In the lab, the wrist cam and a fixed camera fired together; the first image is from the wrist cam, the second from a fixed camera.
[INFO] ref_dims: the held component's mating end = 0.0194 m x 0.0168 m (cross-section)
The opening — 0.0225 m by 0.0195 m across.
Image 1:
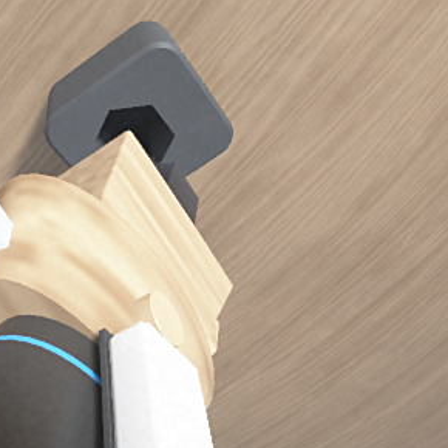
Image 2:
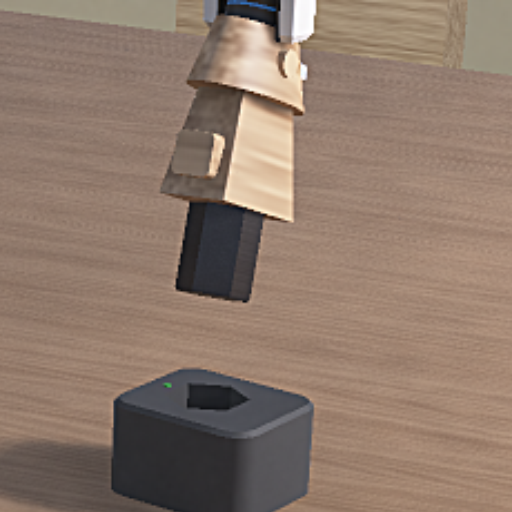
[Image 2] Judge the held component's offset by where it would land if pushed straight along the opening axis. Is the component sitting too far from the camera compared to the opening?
No
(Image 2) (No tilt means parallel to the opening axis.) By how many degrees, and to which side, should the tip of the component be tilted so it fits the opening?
7° to the right
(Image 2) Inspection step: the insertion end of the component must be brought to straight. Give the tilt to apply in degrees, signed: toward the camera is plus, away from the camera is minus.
-20°
